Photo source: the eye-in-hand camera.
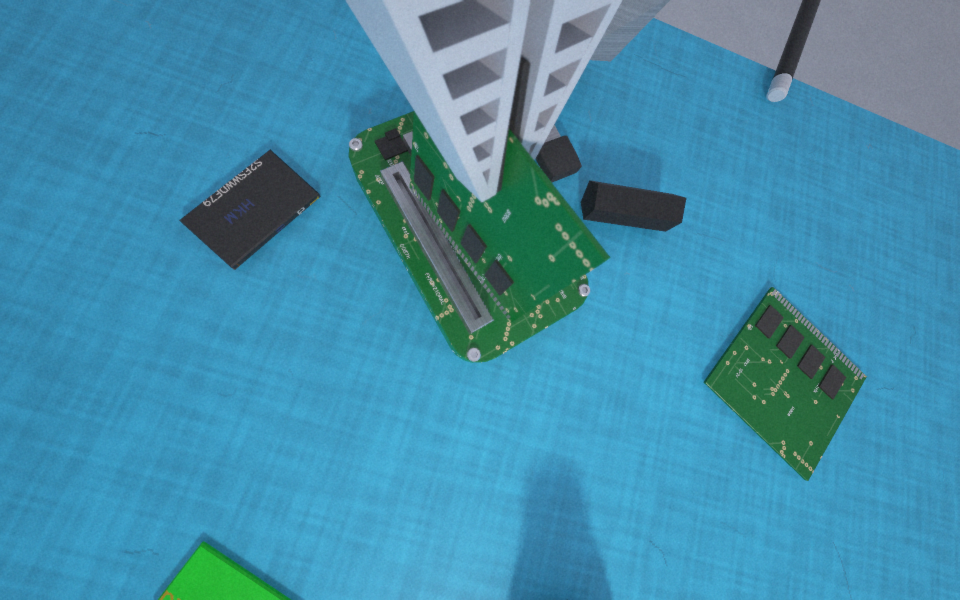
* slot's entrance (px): (436, 244)
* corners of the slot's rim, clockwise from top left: (392, 174), (398, 171), (481, 316), (475, 320)
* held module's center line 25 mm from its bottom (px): (474, 222)
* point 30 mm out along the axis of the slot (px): (440, 211)
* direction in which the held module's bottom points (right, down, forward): [-0.22, 0.25, 0.94]
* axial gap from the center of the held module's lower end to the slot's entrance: 3.5 mm
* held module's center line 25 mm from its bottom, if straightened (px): (469, 228)
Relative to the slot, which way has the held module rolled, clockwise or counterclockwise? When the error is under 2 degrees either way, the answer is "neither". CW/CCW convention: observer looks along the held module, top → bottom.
counterclockwise
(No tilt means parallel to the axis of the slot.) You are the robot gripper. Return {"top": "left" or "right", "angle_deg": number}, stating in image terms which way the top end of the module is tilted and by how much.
{"top": "right", "angle_deg": 2}
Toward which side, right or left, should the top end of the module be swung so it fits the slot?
left
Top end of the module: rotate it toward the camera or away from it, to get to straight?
Toward
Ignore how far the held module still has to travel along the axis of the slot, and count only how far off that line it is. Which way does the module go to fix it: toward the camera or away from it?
Away from the camera, 2.5 mm.
